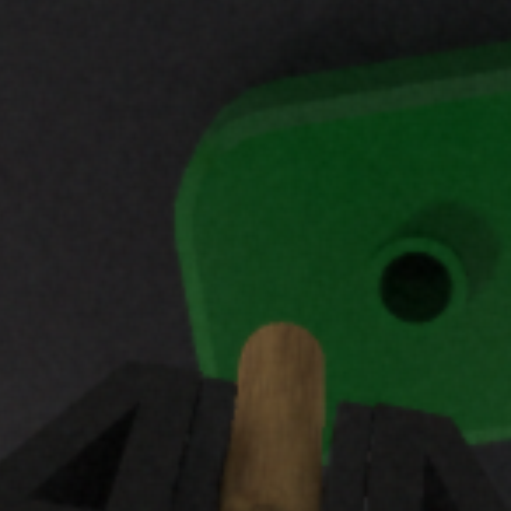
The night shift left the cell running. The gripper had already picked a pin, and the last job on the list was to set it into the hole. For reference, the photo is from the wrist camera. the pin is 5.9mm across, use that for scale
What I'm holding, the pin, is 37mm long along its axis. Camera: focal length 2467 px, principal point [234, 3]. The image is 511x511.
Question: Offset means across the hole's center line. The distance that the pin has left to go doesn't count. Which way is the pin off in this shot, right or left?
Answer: It's off to the left.
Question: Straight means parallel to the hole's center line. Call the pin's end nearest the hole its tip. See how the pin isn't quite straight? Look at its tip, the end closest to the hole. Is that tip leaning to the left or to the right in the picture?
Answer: Left
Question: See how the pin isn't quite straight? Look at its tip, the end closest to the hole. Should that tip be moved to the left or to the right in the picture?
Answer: Right
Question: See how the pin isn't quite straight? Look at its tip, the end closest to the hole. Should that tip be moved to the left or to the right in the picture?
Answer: Right
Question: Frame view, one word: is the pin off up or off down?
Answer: up
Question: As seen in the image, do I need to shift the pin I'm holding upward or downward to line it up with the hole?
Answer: downward
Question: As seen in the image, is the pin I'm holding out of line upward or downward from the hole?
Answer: upward
